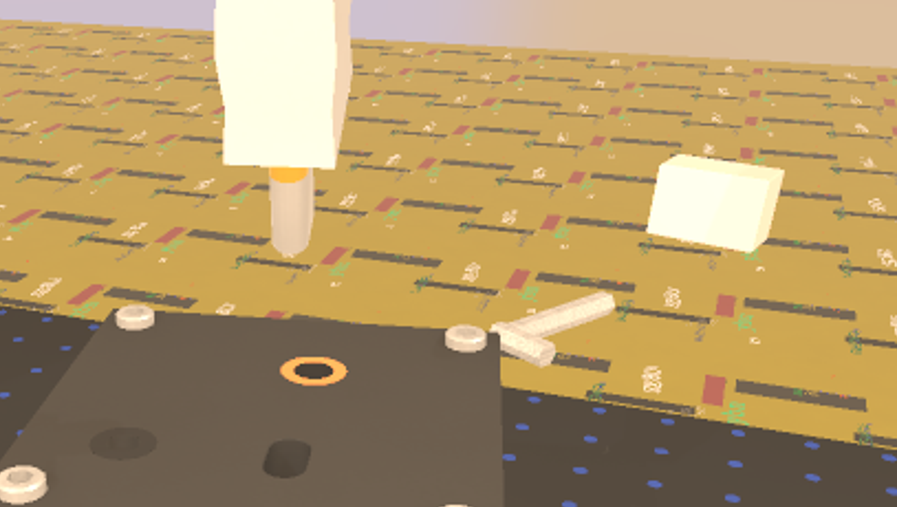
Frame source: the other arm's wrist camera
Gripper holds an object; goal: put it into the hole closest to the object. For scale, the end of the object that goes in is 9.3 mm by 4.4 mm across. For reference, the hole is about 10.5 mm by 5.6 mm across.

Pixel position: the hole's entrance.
(287, 457)
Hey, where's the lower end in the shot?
(293, 230)
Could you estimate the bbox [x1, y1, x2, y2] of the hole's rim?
[263, 438, 310, 477]
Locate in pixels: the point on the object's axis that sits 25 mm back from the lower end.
(288, 29)
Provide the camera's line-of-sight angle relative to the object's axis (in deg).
53°
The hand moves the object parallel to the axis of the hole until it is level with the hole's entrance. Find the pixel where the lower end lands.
(288, 452)
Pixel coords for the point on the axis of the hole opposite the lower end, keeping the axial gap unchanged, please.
(291, 234)
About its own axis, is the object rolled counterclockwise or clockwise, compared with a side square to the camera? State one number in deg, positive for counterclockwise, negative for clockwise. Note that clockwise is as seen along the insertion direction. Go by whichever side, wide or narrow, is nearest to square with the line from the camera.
-8
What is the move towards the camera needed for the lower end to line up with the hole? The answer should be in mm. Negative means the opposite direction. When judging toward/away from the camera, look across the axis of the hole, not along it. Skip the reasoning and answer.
1.5
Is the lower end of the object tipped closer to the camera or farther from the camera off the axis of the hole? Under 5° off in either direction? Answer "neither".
Farther
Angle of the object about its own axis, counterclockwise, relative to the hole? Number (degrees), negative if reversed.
1
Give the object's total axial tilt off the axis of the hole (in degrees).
19°
